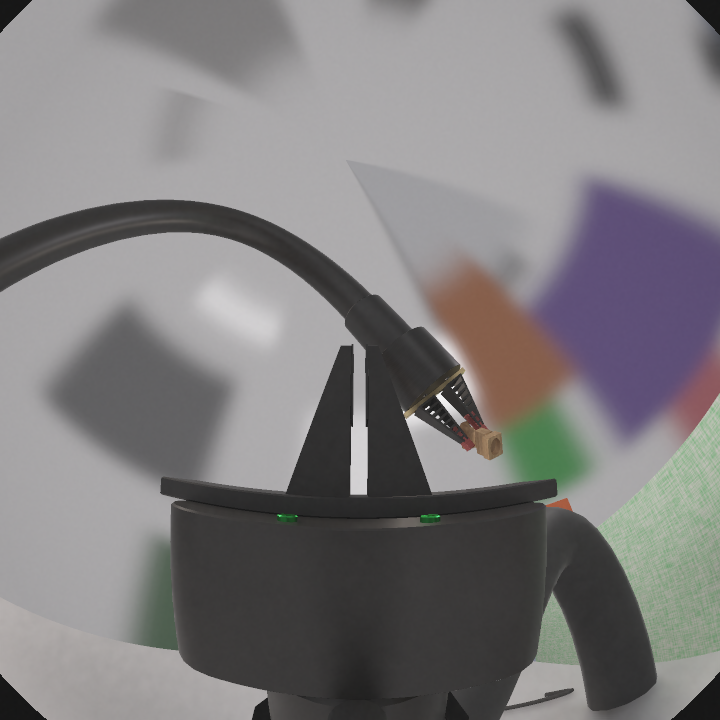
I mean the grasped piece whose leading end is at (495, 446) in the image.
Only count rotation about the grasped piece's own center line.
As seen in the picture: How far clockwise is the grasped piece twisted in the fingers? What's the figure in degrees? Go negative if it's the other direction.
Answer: 19
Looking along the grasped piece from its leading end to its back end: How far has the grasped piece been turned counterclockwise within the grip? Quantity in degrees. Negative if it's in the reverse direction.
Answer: -19
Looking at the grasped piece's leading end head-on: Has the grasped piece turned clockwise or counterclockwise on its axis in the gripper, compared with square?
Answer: Clockwise
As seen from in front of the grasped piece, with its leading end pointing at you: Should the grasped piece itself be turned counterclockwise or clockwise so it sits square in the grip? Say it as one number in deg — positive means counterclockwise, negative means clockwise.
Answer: 19
